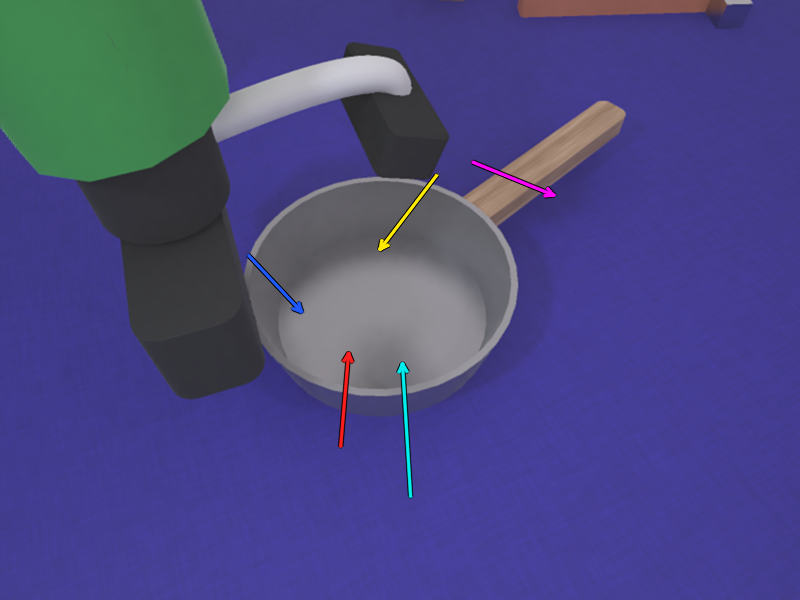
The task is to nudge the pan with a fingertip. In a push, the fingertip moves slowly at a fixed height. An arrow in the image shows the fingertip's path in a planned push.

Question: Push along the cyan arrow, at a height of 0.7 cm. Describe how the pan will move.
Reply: It slides along with almost no turn.
